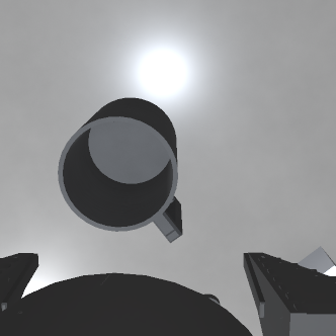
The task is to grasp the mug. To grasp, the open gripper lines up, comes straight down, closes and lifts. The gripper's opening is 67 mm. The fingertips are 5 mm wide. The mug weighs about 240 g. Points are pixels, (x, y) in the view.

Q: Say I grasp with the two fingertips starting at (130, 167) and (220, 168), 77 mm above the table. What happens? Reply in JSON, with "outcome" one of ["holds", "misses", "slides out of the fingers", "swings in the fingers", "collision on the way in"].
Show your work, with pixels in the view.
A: Way in: clear.
The fingers overlap it by 13 mm from their tips.
Width at the pads: 3 mm
Once gripped, the pads press on it head-on.
Weight: about 240 g
Center of mass: (130, 159), 37 mm horizontally from the middle of where it's gripped
The pads can hold that.
Answer: {"outcome": "holds"}
